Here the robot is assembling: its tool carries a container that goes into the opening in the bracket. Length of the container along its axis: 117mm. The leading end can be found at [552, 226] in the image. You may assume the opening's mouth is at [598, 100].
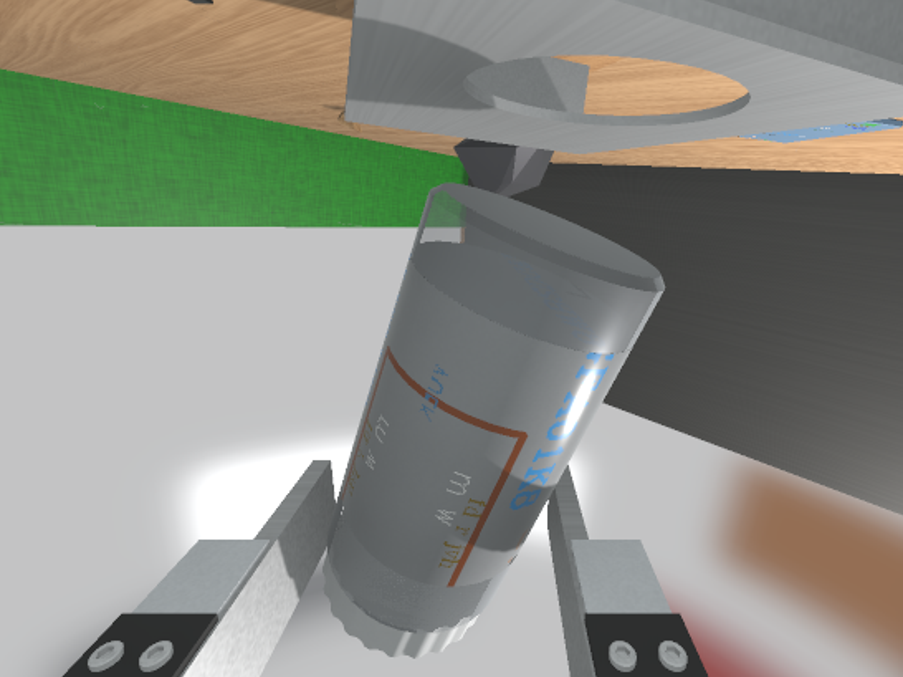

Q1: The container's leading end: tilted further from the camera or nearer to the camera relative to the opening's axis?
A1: nearer
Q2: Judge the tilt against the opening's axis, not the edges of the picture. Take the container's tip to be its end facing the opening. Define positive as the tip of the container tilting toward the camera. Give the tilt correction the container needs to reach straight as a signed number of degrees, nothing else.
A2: -4
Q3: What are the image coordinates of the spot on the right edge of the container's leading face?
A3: [658, 270]
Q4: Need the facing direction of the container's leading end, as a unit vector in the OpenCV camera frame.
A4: [0.35, -0.86, -0.37]
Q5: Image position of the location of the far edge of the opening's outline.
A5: [591, 124]
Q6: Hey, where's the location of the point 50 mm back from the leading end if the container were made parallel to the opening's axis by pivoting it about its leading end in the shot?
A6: [527, 424]
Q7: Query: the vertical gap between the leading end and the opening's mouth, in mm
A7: 27 mm
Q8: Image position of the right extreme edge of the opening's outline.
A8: [740, 109]
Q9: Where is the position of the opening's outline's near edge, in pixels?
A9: [610, 56]
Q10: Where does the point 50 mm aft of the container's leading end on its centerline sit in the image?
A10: [477, 403]
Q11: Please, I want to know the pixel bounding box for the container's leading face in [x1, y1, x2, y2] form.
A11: [441, 183, 660, 277]
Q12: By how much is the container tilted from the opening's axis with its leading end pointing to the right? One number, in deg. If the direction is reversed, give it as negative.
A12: 16
